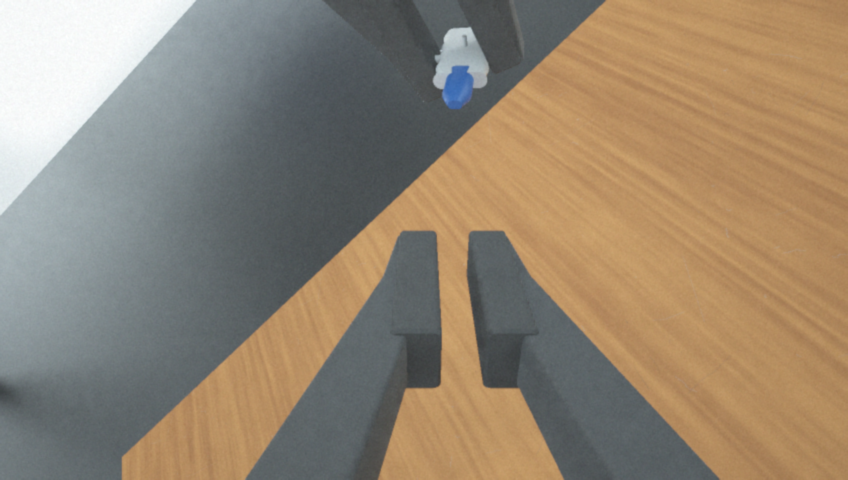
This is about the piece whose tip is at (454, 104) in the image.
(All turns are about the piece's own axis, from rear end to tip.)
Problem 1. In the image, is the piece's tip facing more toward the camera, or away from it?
Toward
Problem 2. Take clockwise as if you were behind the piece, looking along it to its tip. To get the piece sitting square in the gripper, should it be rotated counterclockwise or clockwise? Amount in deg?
Clockwise, 22°
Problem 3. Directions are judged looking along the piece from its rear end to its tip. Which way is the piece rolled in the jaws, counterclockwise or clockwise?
Counterclockwise
